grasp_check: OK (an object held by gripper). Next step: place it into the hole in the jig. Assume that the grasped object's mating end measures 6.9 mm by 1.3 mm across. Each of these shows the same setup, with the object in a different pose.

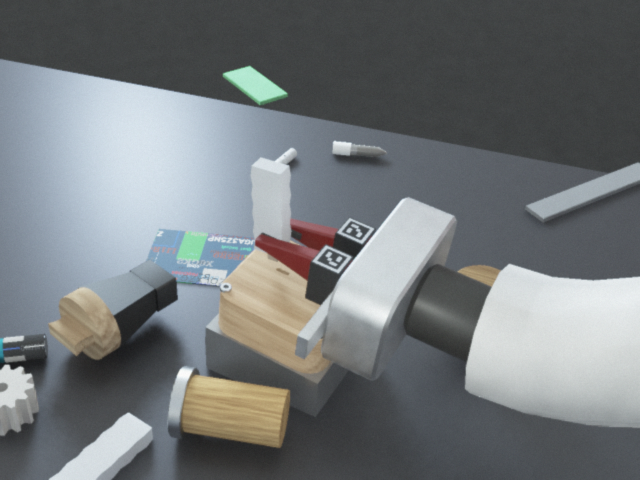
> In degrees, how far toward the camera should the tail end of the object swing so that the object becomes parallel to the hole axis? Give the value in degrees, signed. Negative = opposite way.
3
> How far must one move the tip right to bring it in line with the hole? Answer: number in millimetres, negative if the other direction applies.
6.4
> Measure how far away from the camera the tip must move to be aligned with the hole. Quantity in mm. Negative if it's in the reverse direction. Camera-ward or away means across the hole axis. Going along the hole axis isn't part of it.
-2.7
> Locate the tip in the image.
(272, 259)
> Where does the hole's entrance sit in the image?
(282, 271)

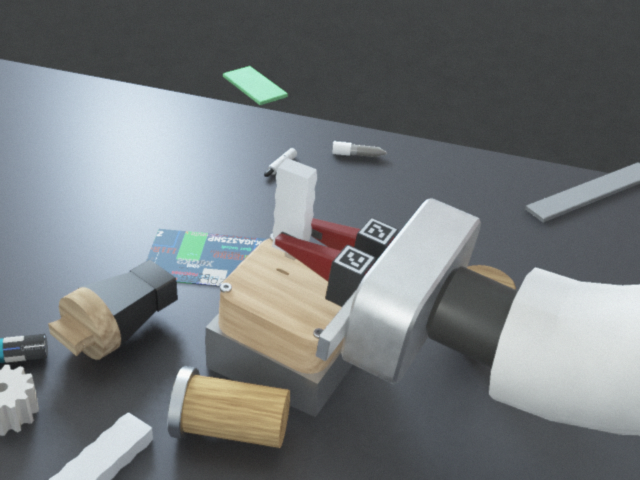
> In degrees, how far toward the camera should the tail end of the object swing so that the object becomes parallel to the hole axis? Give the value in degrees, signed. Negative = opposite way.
-1
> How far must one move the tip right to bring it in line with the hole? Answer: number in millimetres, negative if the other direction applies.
-2.9
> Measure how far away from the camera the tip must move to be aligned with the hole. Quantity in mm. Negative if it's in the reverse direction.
1.5
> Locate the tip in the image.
(290, 258)
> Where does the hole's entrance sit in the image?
(282, 271)

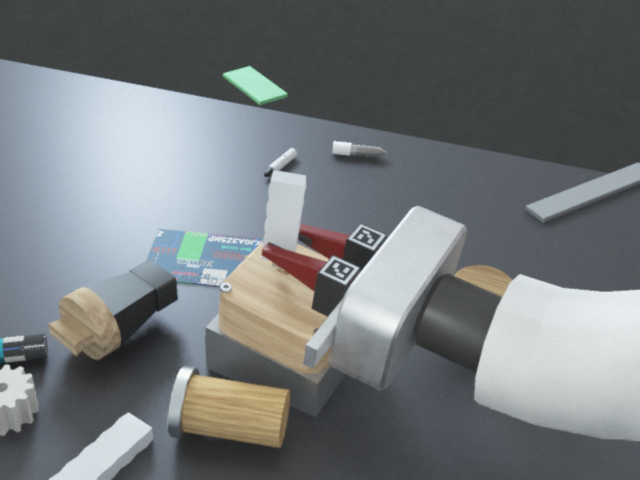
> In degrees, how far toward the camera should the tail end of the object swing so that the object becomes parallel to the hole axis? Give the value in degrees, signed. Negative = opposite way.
0
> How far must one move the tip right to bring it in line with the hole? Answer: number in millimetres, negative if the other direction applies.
3.4
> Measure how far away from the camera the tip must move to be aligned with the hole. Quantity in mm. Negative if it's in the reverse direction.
0.3
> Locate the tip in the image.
(277, 266)
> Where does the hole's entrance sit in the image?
(282, 271)

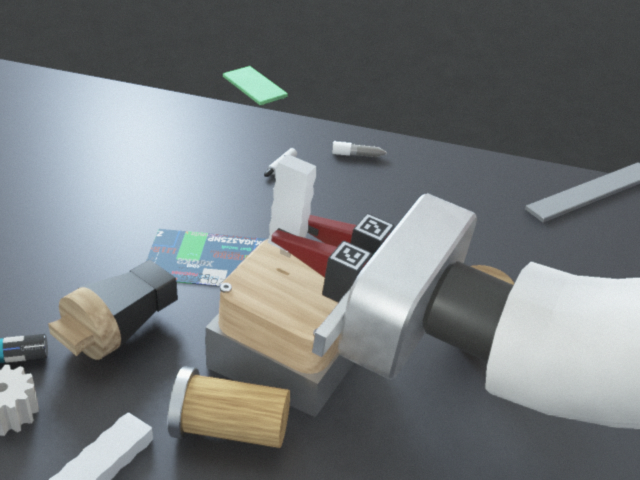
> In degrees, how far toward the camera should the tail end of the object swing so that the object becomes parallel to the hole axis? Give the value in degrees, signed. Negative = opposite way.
0
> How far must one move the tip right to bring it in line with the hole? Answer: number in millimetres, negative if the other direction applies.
0.0
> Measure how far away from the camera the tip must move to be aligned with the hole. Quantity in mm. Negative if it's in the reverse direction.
0.0
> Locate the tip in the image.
(285, 255)
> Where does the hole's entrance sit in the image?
(282, 271)

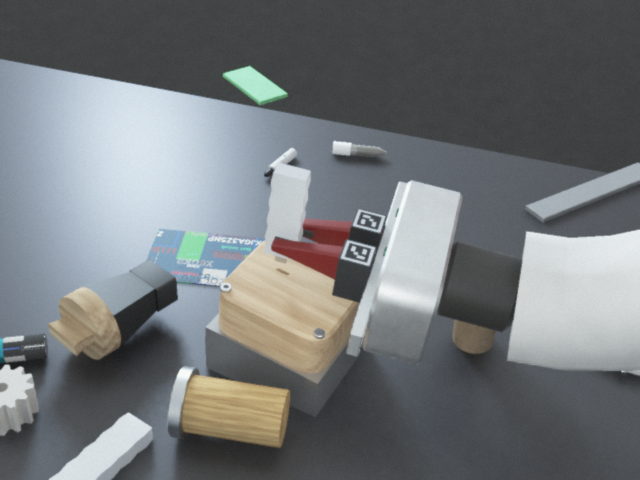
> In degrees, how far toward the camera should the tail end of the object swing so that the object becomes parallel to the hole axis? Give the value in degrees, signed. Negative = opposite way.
0
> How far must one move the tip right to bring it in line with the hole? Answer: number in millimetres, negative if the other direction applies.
2.0
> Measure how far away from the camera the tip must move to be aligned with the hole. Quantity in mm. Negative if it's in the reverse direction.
1.2
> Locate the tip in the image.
(280, 261)
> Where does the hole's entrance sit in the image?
(282, 271)
